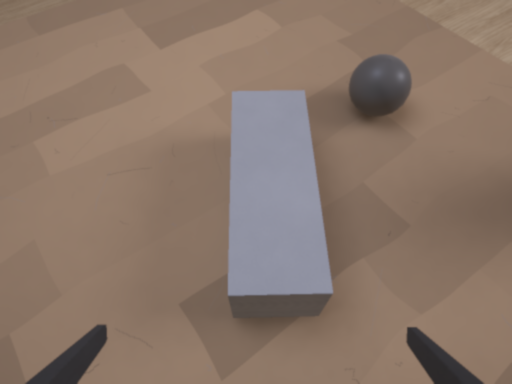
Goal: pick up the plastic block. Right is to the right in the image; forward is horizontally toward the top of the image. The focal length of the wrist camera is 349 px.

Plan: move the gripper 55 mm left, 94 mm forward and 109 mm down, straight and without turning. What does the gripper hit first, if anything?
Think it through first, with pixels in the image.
Path of the gripper's tip: (256, 333) to (184, 231)
Height above the table: 86 mm to -23 mm
After 54 mm, a finger hits the plastic block at (327, 284).
Answer: The plastic block
